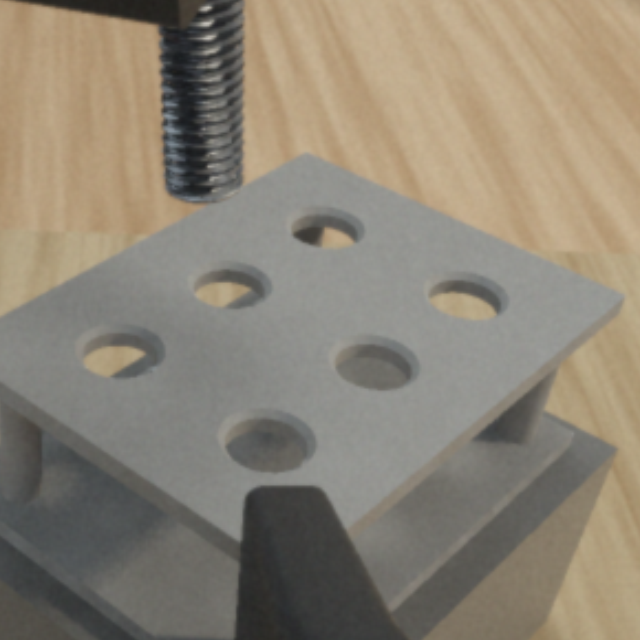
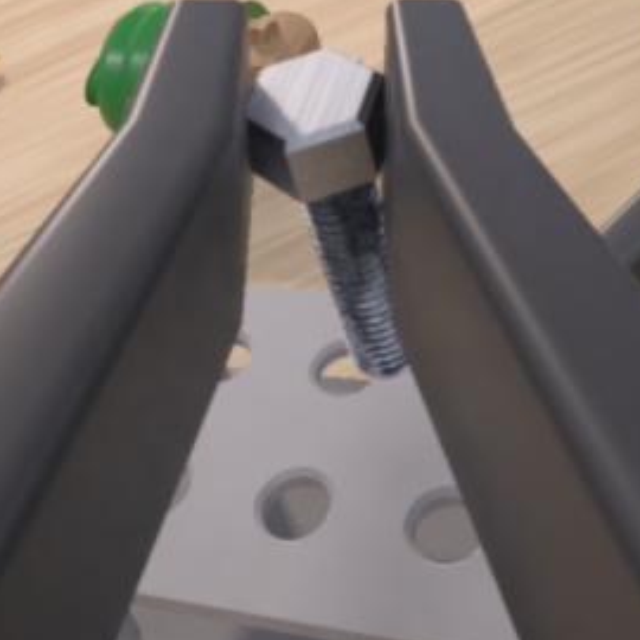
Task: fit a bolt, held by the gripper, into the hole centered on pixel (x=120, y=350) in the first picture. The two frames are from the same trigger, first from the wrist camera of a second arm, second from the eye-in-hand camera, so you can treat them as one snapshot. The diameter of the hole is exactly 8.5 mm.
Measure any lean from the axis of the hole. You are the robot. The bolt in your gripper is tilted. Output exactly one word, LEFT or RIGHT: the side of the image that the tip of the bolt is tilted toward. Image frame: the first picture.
RIGHT
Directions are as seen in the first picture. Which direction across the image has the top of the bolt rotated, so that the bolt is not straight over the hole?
Left
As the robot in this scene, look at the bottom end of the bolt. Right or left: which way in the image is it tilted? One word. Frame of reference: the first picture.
right
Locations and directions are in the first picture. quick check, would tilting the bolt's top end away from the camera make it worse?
yes
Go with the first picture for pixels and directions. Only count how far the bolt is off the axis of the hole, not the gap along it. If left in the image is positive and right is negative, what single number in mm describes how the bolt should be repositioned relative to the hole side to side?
+7.4 mm
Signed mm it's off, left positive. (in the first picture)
-7.4 mm
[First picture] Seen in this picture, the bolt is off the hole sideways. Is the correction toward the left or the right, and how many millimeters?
Toward the left, 7.4 mm
